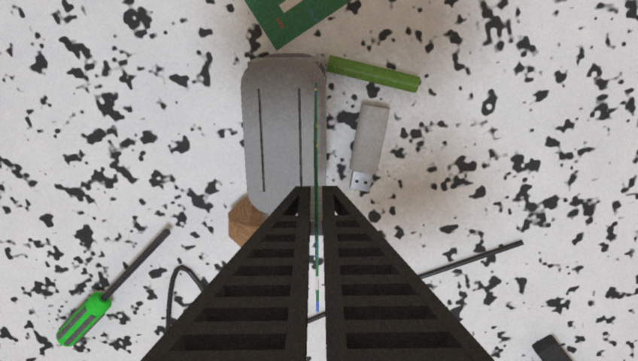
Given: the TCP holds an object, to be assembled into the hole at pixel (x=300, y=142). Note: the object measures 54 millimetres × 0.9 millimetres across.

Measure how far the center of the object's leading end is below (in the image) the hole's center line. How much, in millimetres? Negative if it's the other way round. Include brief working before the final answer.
Tip at (316, 141), hole at (300, 142)
Gap along the axis ≈ 23.2 mm
Pushed straight in, it lands at (317, 130)
Its miss has a component of 12.0 px up in the image
Scale that way ≈ 1.92 px/mm
Offset = 12.0 / 1.92 = 6.2 mm
Final answer: -6.2
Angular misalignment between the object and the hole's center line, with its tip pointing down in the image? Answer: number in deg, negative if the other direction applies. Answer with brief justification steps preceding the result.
Tip at (316, 141)
50 mm back along its center line: (316, 184)
If it were straight, that would be at (312, 177)
The difference has a component of 7.0 px down in the image
At about 2.67 px/mm, that's 7.0 / 2.67 = 2.6 mm
Its rear end leans asin(2.6 / 50) = 3° that way, so its tip points up in the image
Final answer: -3
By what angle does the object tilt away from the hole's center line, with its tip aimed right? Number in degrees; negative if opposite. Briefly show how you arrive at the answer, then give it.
Tip at (316, 141)
50 mm back along its center line: (316, 184)
If it were straight, that would be at (312, 177)
The difference has a component of 3.9 px right
At about 2.83 px/mm, that's 3.9 / 2.83 = 1.4 mm
Its rear end leans asin(1.4 / 50) = 2° that way, so its tip points left
Final answer: -2
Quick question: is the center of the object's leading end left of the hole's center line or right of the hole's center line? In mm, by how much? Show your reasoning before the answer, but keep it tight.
Tip at (316, 141), hole at (300, 142)
Gap along the axis ≈ 23.2 mm
Pushed straight in, it lands at (317, 130)
Its miss has a component of 17.6 px right
Scale that way ≈ 1.97 px/mm
Offset = 17.6 / 1.97 = 8.9 mm
Final answer: Right, 8.9 mm
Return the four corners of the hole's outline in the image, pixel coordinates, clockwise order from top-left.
(298, 90), (300, 90), (302, 190), (300, 190)
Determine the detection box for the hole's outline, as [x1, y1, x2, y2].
[298, 90, 302, 190]
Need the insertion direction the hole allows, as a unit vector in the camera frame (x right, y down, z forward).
[0.02, -0.33, 0.94]
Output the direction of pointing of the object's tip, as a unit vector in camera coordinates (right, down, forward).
[0.00, -0.38, 0.93]
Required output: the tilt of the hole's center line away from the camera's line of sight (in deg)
15°
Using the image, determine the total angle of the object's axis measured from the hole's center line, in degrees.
3°
